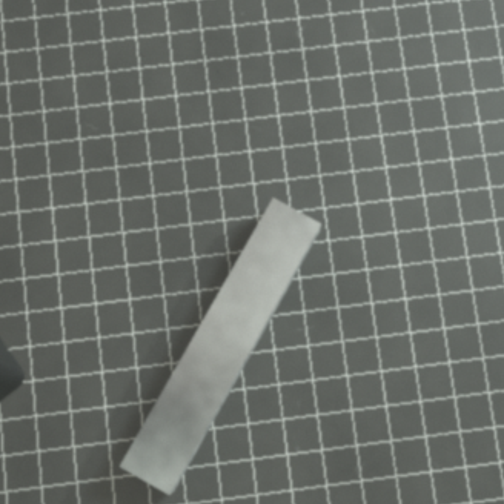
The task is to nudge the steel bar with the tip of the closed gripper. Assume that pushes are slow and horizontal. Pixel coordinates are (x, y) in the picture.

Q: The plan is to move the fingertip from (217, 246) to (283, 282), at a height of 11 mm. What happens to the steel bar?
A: It slides, and turns clockwise by about 20° (seen from above).
